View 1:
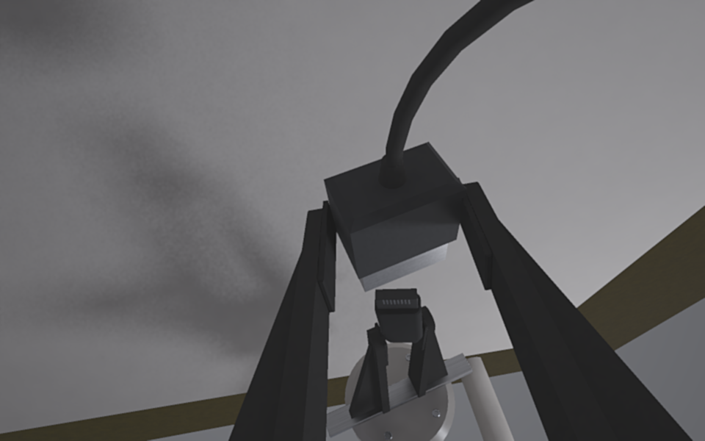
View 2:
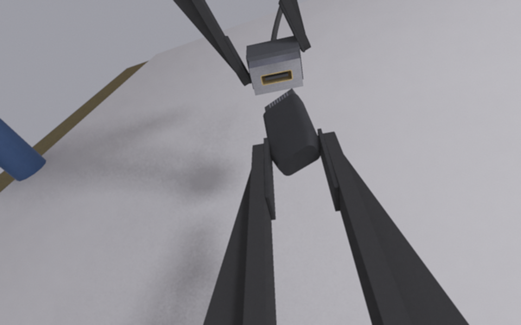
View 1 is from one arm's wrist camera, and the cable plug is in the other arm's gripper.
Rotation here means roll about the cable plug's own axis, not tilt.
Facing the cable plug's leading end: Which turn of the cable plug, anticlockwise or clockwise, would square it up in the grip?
Anticlockwise
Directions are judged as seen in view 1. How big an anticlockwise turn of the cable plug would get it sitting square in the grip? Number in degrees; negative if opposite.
+25
